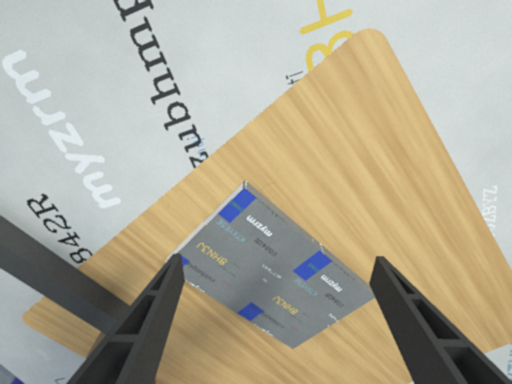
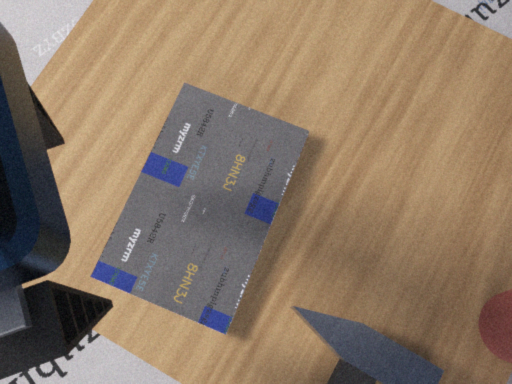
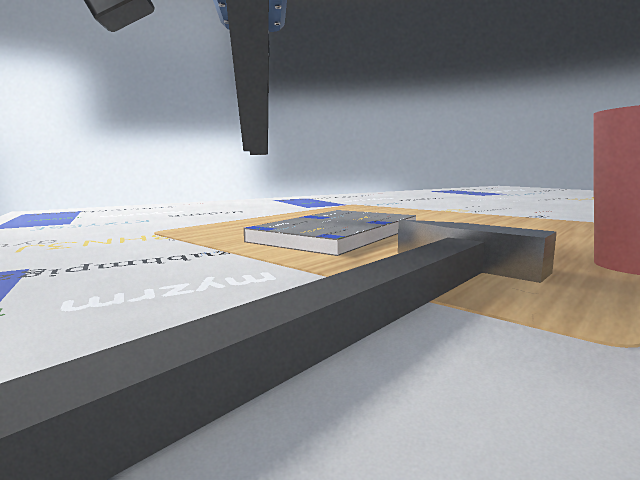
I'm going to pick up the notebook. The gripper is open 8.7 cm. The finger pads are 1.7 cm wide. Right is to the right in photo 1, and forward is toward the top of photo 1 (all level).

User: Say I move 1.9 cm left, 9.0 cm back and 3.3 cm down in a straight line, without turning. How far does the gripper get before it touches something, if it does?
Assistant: All the way
